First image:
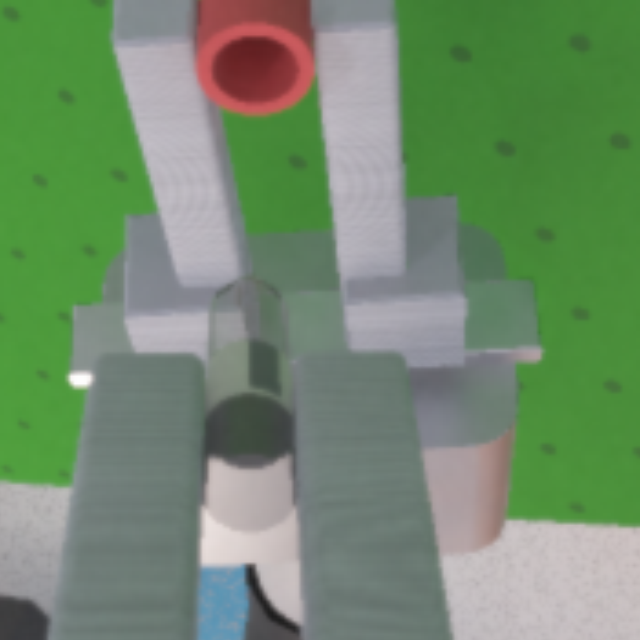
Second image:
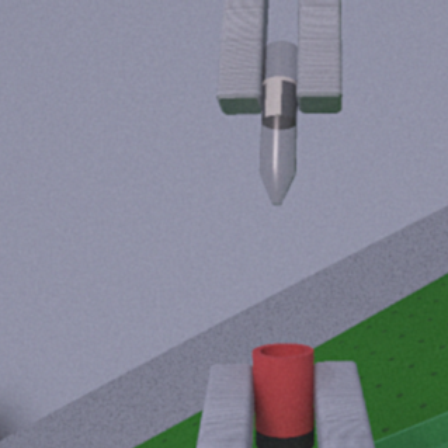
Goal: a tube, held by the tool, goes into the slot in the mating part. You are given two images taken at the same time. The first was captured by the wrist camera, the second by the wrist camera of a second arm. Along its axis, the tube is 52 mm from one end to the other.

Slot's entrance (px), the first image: [255, 70]
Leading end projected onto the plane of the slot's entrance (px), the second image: [280, 352]
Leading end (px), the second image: [276, 204]
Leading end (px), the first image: [248, 282]

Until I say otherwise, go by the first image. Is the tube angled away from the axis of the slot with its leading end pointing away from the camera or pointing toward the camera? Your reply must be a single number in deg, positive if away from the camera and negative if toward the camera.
19
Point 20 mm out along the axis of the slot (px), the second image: [281, 284]
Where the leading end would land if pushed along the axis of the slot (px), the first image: [252, 82]
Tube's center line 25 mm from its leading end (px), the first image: [248, 373]
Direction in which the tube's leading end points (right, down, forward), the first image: [0.02, -0.46, 0.89]
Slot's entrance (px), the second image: [282, 350]

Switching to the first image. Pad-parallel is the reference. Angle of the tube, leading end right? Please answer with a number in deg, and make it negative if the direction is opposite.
0
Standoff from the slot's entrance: 43.5 mm
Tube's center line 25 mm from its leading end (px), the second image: [279, 124]

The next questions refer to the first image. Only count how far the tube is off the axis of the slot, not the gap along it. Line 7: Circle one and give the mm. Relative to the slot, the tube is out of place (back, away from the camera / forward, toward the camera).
Back, away from the camera, 2.5 mm

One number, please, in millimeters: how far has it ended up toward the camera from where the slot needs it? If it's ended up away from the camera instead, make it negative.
-2.5 mm
